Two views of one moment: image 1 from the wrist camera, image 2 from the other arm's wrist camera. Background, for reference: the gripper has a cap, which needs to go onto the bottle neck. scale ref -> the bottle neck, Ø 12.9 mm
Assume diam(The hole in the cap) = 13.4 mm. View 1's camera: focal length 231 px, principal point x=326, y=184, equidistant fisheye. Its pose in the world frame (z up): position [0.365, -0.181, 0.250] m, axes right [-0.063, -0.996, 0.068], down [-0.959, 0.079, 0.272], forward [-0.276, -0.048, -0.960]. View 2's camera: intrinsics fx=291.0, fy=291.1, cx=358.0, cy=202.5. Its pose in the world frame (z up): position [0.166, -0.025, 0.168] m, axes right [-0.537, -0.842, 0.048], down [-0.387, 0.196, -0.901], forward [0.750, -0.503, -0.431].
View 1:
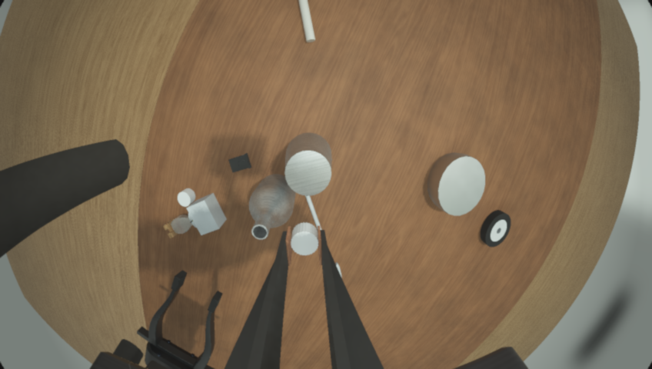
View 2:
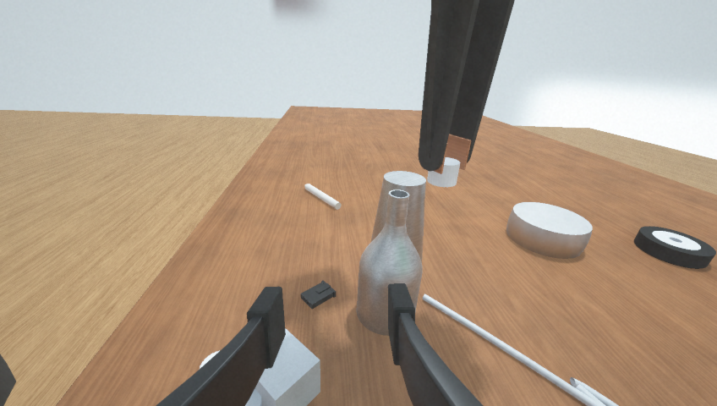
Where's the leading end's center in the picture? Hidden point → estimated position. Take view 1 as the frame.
x=305, y=234
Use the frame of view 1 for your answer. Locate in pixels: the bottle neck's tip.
x=259, y=232
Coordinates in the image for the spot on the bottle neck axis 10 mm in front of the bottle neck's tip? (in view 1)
x=257, y=238
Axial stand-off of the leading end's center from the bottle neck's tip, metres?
0.003 m
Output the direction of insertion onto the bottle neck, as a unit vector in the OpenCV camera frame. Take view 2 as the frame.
[-0.05, 0.90, 0.43]
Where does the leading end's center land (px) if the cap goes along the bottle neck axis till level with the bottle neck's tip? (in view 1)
x=305, y=232
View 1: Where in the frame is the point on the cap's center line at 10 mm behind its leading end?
x=304, y=240
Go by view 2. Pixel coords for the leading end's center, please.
x=441, y=181
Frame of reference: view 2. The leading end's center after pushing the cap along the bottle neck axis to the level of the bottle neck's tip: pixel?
x=440, y=185
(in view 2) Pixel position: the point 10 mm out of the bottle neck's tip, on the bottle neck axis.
x=400, y=178
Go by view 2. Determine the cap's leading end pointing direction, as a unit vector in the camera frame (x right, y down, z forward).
[-0.03, 0.91, 0.42]
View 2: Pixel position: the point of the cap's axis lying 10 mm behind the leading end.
x=443, y=167
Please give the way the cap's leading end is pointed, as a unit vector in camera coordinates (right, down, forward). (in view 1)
[-0.06, -0.26, 0.96]
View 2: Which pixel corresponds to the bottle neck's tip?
x=399, y=193
